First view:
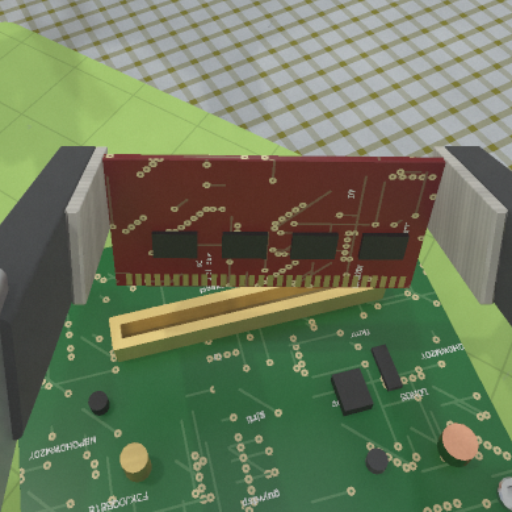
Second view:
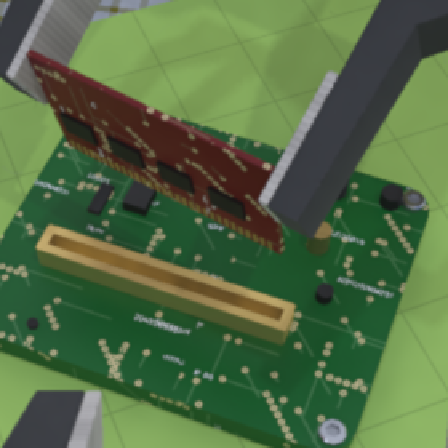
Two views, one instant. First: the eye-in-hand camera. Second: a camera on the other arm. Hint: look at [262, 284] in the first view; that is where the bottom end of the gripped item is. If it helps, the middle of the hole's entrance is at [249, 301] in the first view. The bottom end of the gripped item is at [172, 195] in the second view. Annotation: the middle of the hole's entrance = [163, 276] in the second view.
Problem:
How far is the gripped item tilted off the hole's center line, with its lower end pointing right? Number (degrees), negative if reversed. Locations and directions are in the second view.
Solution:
9
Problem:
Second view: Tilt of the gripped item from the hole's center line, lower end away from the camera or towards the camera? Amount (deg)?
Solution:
Away, 8 degrees
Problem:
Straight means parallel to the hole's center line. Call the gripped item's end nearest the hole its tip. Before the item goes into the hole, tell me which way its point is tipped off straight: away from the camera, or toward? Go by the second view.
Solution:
Away
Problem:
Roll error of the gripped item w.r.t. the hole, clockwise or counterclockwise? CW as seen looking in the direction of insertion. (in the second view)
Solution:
Clockwise
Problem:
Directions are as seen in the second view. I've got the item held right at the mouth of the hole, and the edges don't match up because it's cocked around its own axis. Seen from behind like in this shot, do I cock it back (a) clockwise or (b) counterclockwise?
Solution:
b
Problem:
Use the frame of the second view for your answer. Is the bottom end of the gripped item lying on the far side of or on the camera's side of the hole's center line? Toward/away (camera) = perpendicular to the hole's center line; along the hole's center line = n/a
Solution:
Far side
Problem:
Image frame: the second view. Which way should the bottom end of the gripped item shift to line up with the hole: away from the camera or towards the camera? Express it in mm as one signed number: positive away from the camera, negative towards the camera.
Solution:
-7.8
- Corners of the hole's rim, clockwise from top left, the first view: [119, 324], [369, 266], [375, 278], [121, 338]
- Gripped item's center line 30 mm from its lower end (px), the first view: [272, 178]
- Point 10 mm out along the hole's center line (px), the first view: [249, 281]
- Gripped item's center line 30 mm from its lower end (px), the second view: [148, 121]
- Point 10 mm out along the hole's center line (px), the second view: [162, 253]
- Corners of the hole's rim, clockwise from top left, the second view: [53, 233], [284, 309], [279, 321], [47, 244]
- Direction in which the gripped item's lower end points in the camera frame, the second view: [0.15, 0.35, 0.92]
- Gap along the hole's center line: 22.7 mm
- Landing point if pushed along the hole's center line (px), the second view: [173, 251]
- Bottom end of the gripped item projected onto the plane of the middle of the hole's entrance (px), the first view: [261, 331]
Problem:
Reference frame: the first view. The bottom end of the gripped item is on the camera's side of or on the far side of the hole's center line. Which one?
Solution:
Camera's side
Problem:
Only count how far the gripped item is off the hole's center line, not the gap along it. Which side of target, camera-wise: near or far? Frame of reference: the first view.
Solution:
Near.
